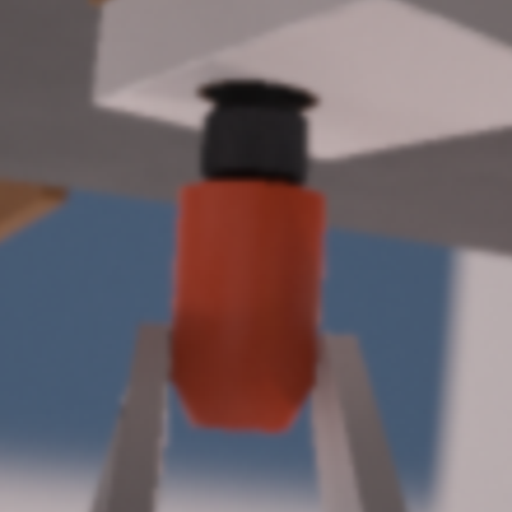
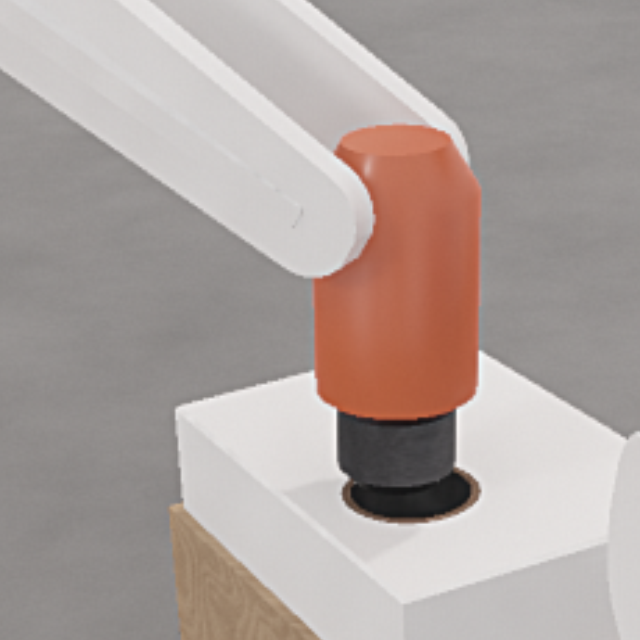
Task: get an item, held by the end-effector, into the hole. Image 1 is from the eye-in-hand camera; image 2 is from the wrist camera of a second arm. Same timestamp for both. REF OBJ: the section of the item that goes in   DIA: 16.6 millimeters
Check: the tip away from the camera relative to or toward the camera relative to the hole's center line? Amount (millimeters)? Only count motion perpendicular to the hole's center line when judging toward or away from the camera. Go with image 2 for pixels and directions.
away, 1 mm
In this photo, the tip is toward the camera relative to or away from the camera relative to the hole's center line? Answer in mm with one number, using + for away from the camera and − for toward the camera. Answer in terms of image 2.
1
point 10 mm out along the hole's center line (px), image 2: [408, 427]
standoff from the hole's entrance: 2 mm
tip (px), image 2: [396, 477]
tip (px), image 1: [257, 105]
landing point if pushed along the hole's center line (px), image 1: [258, 93]
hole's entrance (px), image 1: [258, 97]
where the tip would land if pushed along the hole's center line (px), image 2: [396, 488]
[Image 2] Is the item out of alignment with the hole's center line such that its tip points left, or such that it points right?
left
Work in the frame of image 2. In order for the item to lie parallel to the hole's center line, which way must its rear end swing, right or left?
left
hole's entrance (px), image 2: [410, 491]
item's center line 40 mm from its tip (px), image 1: [243, 365]
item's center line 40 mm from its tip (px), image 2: [395, 207]
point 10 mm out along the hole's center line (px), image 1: [253, 159]
